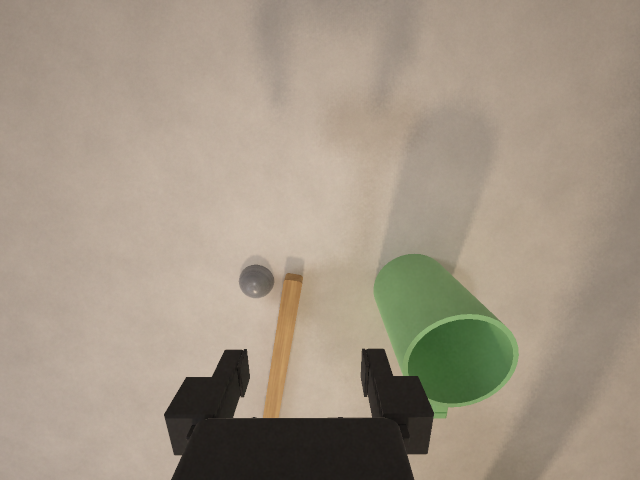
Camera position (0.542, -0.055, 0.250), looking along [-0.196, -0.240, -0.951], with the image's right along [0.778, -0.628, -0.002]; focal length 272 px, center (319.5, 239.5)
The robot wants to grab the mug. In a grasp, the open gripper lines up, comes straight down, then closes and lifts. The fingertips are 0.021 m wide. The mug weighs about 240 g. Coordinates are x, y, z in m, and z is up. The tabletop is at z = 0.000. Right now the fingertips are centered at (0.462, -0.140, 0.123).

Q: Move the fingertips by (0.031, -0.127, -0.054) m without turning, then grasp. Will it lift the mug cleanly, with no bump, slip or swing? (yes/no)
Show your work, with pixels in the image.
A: Open fingertips: (392, 391) and (468, 391)
Their height above the table: 0.069 m
Way in: clear.
The fingers overlap it by 0.024 m from their tips.
Width at the pads: 0.011 m
Once gripped, the pads press on it head-on.
Weight: about 240 g
Center of mass: (426, 319), 0.054 m horizontally from the middle of where it's gripped
The pads can hold that.
Answer: yes

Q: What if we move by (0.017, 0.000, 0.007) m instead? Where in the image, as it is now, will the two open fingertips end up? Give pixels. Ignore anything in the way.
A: (267, 357) and (387, 356)

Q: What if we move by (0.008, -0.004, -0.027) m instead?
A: (271, 331) and (368, 330)

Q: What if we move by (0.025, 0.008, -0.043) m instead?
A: (282, 292) and (374, 292)

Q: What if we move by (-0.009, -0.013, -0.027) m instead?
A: (262, 353) and (355, 352)
